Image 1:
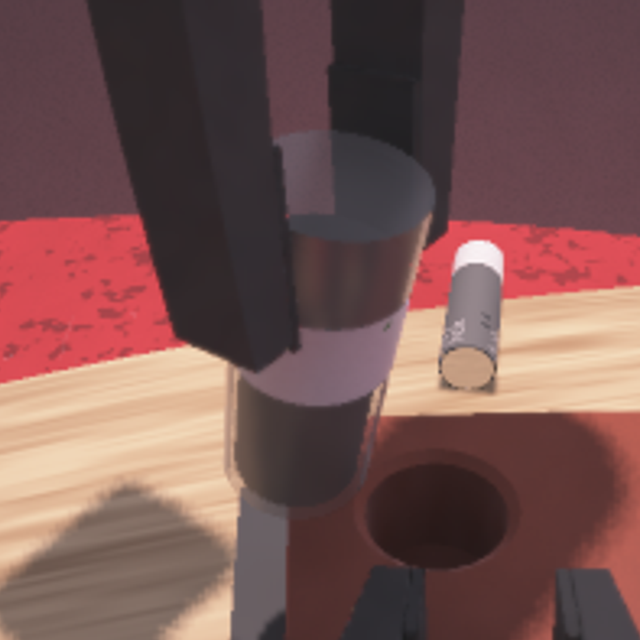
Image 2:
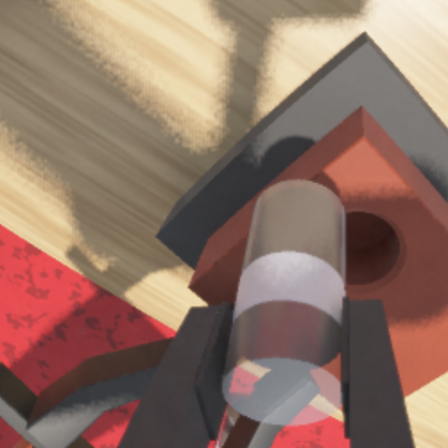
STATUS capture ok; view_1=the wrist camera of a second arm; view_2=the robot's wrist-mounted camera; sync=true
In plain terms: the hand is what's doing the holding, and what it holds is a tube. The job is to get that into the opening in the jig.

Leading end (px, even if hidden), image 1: (295, 463)
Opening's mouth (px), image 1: (437, 506)
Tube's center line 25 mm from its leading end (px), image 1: (309, 360)
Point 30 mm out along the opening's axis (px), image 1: (444, 376)
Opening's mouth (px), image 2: (357, 252)
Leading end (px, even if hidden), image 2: (299, 214)
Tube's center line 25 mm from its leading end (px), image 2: (292, 279)
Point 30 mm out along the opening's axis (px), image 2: (358, 310)
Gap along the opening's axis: 12.0 mm
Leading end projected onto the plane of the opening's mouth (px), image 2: (302, 196)
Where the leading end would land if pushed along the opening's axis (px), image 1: (300, 510)
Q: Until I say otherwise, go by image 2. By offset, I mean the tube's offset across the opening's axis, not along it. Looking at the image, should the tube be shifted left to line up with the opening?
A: No
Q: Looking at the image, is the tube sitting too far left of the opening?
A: Yes
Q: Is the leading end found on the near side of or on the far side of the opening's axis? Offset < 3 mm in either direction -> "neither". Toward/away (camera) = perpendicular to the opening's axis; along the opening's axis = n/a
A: Near side
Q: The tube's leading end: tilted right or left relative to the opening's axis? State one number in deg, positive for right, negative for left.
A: -1.1
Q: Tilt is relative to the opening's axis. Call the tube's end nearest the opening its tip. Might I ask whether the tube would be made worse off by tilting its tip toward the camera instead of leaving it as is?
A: Yes
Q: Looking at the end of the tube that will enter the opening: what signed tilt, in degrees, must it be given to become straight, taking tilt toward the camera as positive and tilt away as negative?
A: -12.0°
